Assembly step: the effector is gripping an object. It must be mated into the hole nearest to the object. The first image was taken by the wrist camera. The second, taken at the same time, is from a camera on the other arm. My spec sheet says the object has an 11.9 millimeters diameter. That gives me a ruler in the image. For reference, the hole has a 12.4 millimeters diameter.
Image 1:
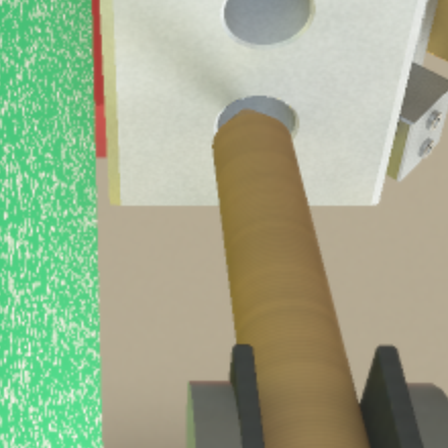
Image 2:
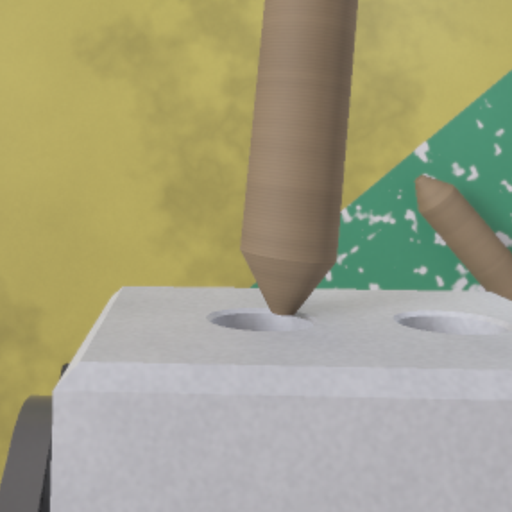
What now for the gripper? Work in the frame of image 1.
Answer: Swing the object's rear end 6.0° away from the camera, pivoting on its tip. Shift the object 1 mm right and 3 mm away from the camera. Then guide it straight in.
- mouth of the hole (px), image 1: [256, 126]
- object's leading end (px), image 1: [246, 115]
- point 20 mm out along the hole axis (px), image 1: [273, 229]
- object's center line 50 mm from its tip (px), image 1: [301, 411]
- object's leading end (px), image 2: [282, 313]
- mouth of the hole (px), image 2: [261, 318]
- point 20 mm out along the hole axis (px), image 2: [259, 152]
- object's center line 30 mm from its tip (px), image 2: [304, 73]
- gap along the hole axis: 0 mm
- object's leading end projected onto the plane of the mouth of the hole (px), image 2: [282, 316]
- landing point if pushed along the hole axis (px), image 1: [246, 114]
